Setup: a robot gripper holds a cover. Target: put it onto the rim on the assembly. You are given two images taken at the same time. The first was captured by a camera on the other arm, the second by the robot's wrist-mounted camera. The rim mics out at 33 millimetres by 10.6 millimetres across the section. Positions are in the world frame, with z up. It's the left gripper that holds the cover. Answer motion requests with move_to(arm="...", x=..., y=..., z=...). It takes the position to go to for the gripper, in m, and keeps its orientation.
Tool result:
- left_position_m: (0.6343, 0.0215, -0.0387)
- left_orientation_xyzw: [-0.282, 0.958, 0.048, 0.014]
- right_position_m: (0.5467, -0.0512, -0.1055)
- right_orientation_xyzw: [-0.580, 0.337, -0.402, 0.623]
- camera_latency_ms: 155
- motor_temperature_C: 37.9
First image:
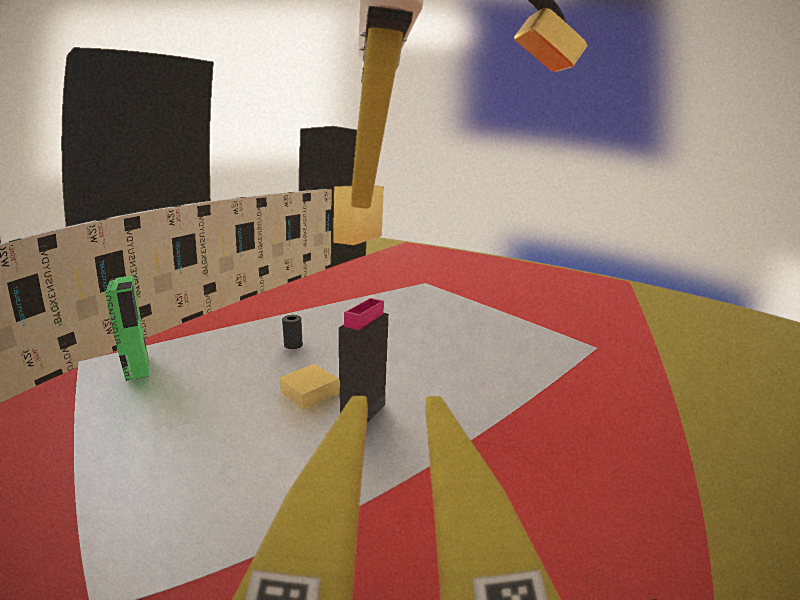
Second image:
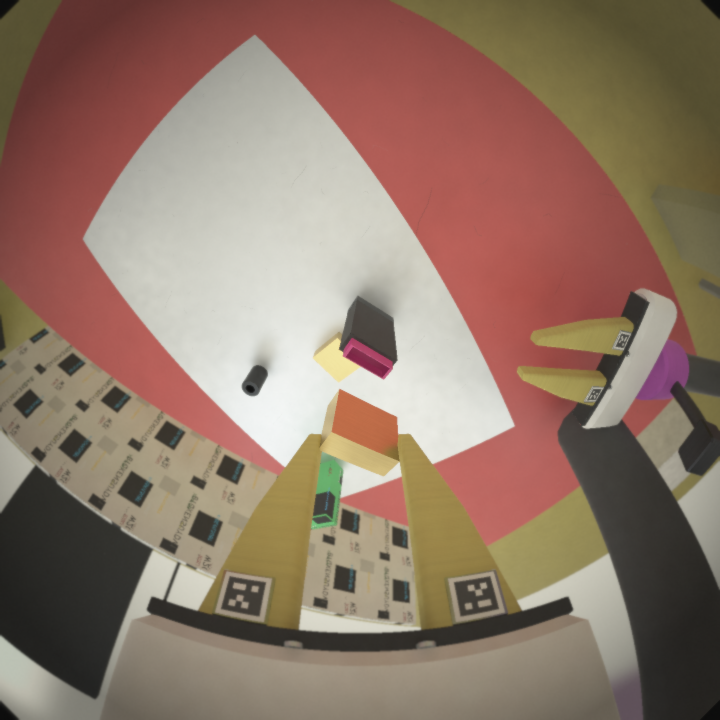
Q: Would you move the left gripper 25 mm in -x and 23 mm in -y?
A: move_to(arm="left", x=0.6093, y=-0.0015, z=-0.0387)
